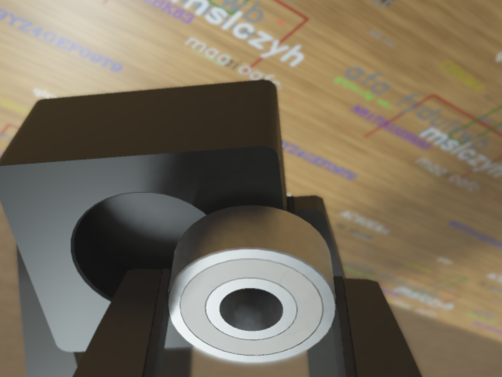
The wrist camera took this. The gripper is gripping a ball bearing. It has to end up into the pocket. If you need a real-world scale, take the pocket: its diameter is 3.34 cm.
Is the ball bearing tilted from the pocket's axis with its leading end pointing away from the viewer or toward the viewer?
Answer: toward
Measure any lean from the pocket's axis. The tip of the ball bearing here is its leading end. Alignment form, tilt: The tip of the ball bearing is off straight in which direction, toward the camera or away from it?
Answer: The tip is off straight by 2° toward the camera.
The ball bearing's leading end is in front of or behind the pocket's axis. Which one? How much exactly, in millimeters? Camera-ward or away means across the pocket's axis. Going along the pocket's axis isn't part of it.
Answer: 2.7 mm in front
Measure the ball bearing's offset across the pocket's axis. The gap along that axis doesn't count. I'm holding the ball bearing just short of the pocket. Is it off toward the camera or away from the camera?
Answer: It's off toward the camera.
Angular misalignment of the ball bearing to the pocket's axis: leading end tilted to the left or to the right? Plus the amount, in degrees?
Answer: 1° left
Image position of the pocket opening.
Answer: (150, 256)
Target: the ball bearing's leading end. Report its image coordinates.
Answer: (252, 265)
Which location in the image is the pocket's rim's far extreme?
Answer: (146, 311)
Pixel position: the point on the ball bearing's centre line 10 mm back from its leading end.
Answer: (251, 302)
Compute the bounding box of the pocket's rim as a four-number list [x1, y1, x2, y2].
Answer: [73, 194, 228, 311]
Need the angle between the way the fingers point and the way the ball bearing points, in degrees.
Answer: 0
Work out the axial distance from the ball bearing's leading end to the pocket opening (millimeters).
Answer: 1.6
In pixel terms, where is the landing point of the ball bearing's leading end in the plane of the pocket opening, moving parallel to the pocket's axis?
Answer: (252, 260)
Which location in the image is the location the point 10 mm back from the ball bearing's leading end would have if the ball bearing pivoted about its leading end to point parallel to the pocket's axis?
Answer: (250, 300)
